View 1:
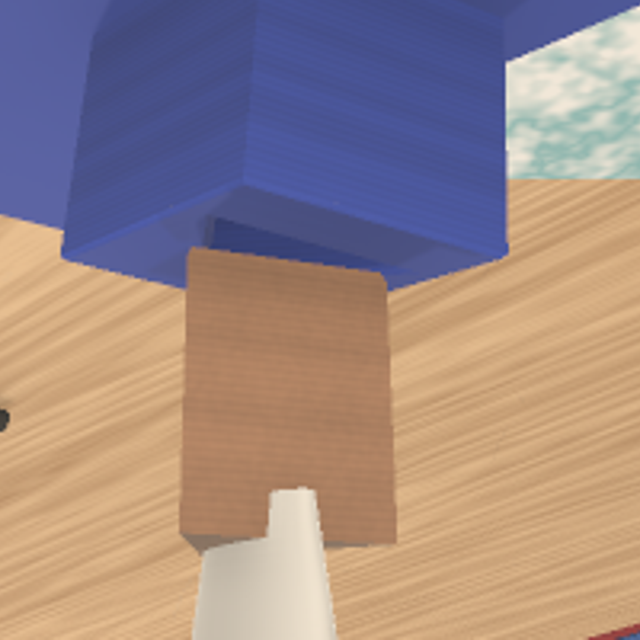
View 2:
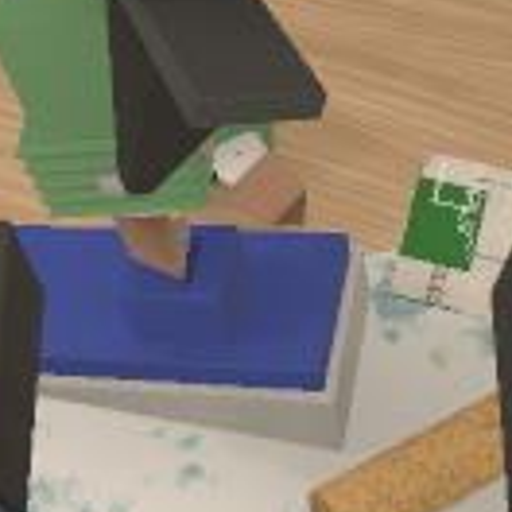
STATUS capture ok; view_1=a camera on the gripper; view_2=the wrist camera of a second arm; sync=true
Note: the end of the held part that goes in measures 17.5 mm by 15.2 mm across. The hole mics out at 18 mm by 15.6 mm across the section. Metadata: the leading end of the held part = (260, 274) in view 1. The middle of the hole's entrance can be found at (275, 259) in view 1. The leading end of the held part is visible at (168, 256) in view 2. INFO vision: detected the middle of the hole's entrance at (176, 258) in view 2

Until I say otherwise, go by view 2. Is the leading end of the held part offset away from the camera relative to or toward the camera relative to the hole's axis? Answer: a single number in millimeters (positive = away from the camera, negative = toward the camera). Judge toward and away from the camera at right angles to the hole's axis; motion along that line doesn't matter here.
1.0
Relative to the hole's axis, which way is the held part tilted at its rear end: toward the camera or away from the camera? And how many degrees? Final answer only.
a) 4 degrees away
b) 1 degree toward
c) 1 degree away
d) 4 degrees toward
d
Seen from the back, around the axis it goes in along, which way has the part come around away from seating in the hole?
Counterclockwise
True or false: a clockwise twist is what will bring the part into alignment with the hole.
True
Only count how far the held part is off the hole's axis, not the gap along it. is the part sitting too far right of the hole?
no
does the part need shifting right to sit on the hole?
yes
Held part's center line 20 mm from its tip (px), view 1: (259, 549)
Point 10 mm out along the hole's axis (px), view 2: (166, 233)
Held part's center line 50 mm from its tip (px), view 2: (114, 122)
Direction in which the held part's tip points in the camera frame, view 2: [0.17, 0.55, 0.82]
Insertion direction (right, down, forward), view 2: [0.18, 0.61, 0.77]
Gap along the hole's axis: 0.8 mm
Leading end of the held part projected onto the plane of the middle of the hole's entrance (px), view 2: (169, 258)
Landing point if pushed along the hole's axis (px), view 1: (261, 264)
